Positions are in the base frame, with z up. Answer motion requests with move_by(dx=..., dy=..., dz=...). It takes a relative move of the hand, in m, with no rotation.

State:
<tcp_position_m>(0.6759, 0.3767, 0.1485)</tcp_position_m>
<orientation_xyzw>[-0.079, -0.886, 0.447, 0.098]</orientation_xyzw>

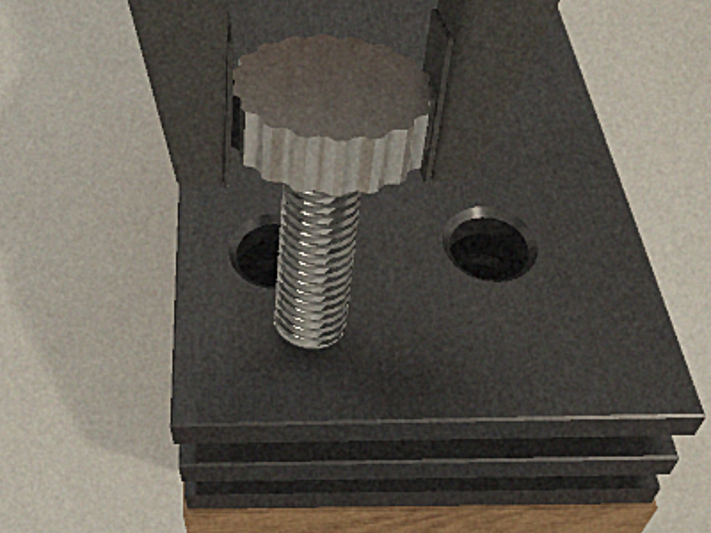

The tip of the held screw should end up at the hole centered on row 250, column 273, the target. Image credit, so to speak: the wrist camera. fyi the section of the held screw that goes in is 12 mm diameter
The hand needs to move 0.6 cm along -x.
move_by(dx=-0.0060, dy=0.0000, dz=0.0000)
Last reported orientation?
[-0.079, -0.886, 0.447, 0.098]
